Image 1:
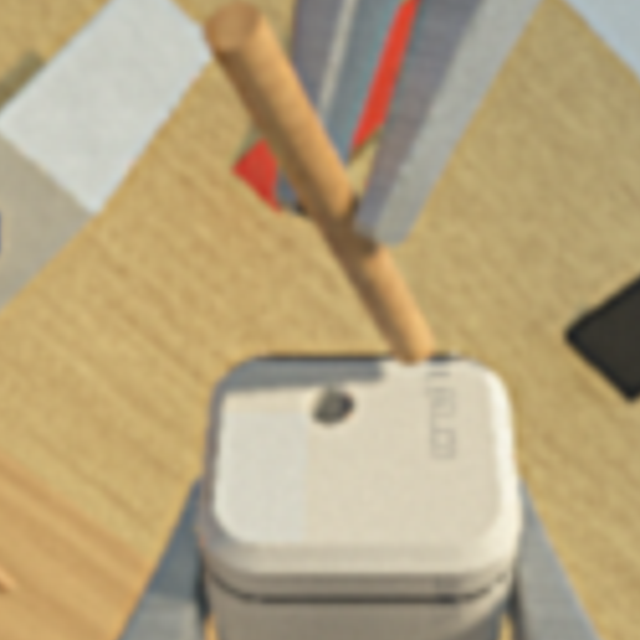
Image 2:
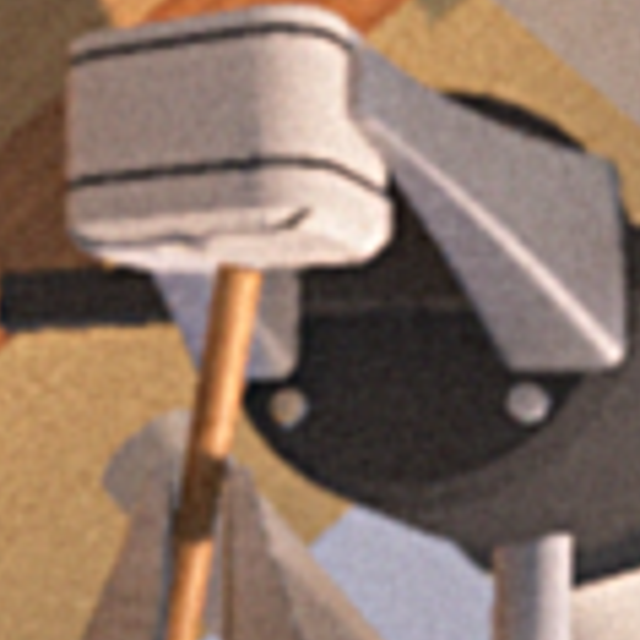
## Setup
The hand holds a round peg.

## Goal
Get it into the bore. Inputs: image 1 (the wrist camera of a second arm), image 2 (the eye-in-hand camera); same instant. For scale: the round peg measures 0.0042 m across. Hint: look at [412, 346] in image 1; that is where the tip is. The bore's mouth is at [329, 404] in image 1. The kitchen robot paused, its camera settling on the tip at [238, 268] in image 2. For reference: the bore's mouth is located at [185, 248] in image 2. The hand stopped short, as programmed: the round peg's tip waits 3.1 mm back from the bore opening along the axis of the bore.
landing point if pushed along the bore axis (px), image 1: [411, 368]
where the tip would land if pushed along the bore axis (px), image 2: [238, 235]
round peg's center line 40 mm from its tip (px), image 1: [262, 79]
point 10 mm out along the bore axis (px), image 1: [327, 331]
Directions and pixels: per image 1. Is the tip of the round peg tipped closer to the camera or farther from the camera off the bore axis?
farther
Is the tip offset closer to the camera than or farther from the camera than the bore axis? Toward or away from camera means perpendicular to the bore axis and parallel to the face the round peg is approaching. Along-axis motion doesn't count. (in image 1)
farther
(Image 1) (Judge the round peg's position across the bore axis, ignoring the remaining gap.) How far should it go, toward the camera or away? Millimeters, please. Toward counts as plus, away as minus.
+4.7 mm
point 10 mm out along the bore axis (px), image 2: [185, 349]
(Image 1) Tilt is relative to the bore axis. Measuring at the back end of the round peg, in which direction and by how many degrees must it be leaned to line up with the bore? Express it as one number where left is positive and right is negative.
-17°
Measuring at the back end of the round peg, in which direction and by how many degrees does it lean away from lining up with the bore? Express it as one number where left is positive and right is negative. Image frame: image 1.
+17°
